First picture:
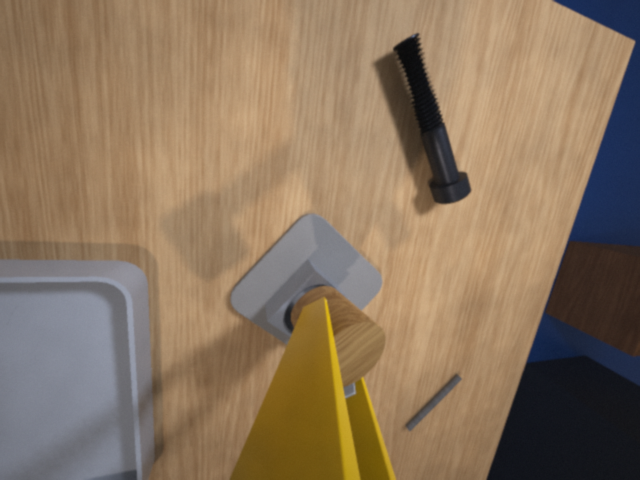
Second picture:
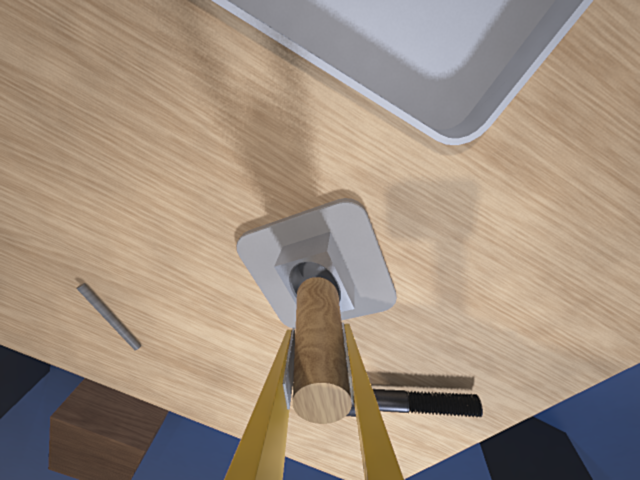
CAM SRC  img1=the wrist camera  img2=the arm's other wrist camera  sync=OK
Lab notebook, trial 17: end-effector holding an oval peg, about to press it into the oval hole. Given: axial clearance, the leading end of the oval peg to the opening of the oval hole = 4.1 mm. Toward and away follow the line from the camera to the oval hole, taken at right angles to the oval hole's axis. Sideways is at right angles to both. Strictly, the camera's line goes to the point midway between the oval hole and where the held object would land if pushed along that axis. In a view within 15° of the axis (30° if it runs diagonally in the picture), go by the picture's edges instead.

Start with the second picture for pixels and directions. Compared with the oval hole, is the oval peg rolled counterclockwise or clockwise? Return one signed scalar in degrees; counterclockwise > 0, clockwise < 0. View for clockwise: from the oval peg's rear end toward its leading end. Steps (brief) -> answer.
Across its leading end, its midline runs from (297, 301) to (338, 297)
Matched to the oval hole, that would run from (299, 305) to (337, 293)
So it's rolled about 17° clockwise
=> -17
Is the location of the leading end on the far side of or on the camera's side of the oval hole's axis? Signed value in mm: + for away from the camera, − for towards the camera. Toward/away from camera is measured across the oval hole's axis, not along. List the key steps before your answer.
The second picture: leading end at (317, 299), oval hole at (315, 288)
The first picture: leading end at (316, 307), oval hole at (309, 309)
Let g be the gap along the axis, d the offset away from the second picture's camera, and s the offset to the right in the second picture
s ≈ 2.5 mm
In the second picture it looks 5.4 mm out along the axis: 0.65 g + 0.76 d - 0.01 s = 5.4
In the first picture it looks 3.9 mm across the axis (right is positive): 0.99 d + 0.12 s = 3.9
Solving: g = 4.1 mm, d = 3.6 mm
=> 3.6
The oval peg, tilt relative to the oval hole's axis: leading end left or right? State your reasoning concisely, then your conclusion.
Leading end at (317, 299)
50 mm back along its center line: (321, 393)
If it were straight, that would be at (302, 387)
The difference has a component of 20.6 px right
At about 2.55 px/mm, that's 20.6 / 2.55 = 8.1 mm
Its rear end leans asin(8.1 / 50) = 9° that way, so its leading end points left
=> Left
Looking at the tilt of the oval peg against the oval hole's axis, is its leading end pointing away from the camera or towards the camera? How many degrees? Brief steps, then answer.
Leading end at (317, 299)
50 mm back along its center line: (321, 393)
If it were straight, that would be at (302, 387)
The difference has a component of 4.2 px away from the camera
At about 1.5 px/mm, that's 4.2 / 1.5 = 2.8 mm
Its rear end leans asin(2.8 / 50) = 3° that way, so its leading end points towards the camera
=> Towards, 3 degrees
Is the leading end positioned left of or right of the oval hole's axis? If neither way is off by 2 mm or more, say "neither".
Right
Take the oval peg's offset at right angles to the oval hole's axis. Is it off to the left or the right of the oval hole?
right
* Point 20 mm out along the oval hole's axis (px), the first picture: (317, 329)
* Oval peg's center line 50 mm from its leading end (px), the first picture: (347, 349)
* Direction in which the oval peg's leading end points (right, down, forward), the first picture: [-0.30, -0.08, 0.95]
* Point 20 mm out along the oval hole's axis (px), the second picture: (309, 315)
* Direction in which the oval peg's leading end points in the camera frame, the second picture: [-0.04, -0.57, 0.82]
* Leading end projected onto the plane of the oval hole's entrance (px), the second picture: (318, 294)
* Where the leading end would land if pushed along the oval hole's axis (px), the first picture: (314, 304)
